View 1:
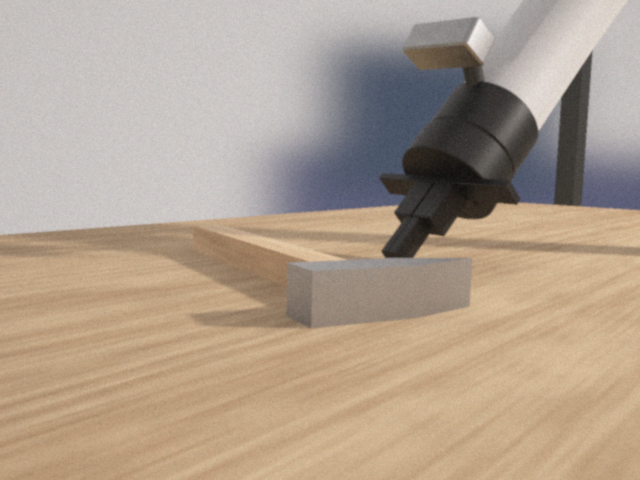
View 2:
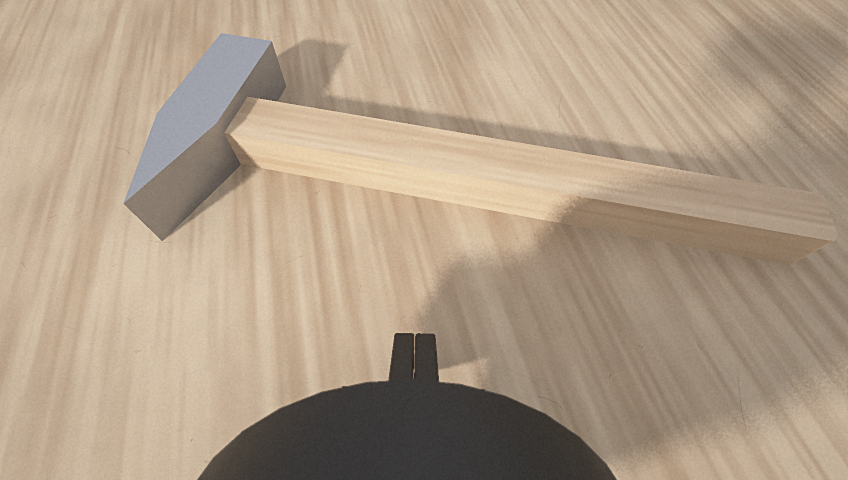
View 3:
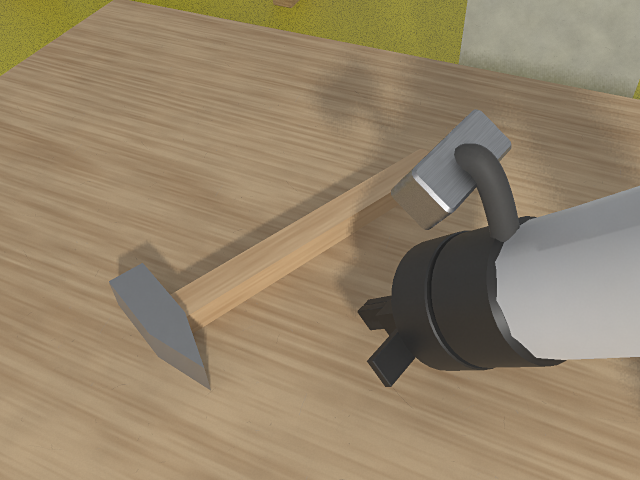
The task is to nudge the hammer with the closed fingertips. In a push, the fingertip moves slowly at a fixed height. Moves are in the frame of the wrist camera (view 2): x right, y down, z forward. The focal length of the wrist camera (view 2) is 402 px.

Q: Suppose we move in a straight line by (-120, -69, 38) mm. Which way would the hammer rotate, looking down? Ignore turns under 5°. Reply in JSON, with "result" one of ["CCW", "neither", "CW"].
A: {"result": "CW"}

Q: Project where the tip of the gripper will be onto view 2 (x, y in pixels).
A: (140, 169)

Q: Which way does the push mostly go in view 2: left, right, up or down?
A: left

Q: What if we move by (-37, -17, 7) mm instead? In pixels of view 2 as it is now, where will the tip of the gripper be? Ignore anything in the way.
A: (310, 300)
